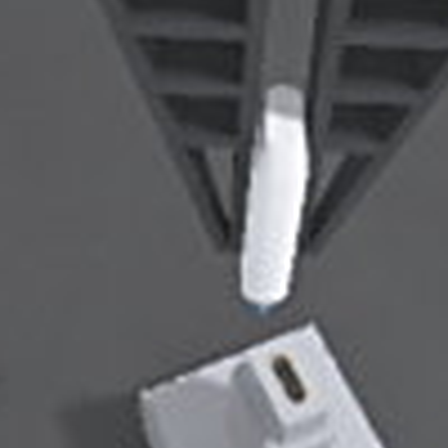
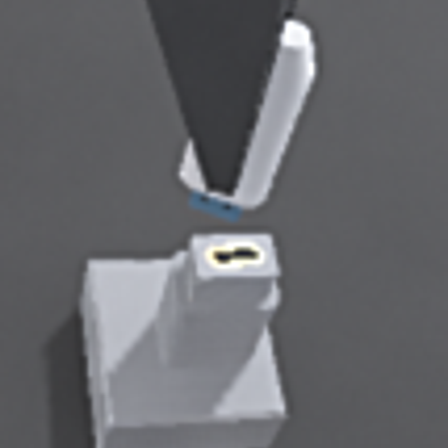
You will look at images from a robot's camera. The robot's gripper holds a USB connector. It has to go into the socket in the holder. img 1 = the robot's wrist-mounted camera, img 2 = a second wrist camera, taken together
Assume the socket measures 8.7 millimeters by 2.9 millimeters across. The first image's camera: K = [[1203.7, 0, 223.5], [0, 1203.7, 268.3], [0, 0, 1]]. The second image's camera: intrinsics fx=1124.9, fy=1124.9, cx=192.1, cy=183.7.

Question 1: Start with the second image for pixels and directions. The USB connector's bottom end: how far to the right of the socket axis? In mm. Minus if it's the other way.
-5.7

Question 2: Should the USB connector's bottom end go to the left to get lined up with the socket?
No

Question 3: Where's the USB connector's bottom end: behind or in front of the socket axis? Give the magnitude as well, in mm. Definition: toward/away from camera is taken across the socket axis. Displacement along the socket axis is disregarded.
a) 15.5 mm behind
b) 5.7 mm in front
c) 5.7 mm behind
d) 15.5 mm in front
b

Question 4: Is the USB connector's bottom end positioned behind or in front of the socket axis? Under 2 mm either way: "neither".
In front

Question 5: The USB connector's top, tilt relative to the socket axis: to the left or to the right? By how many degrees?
Unclear from this view: probably between 13.0 deg left and 22.0 deg right. I'd look again from closer, or from another side.

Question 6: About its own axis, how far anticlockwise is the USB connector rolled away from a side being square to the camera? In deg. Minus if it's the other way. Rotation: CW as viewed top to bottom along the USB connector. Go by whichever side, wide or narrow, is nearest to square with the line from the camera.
-1.6

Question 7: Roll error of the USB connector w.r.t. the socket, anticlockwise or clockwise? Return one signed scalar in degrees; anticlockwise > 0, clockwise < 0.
-26.0

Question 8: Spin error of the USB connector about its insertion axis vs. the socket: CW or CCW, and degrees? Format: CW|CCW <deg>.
CW 26.0

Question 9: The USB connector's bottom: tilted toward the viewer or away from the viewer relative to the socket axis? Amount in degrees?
Hard to tell from this view: probably between 19.0 deg toward and 16.0 deg away. A closer look or another angle would help.
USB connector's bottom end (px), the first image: (260, 288)
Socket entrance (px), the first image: (288, 378)
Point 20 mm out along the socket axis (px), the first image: (300, 316)
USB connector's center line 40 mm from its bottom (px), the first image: (283, 117)
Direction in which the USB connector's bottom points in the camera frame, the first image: [-0.04, 0.52, 0.85]
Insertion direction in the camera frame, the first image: [-0.04, 0.52, 0.85]
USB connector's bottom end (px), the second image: (214, 209)
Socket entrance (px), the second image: (235, 255)
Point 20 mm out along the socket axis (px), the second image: (261, 186)
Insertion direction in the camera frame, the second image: [-0.18, 0.59, 0.79]
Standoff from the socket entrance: 17.7 mm
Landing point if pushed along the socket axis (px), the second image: (193, 269)
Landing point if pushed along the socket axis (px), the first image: (252, 344)
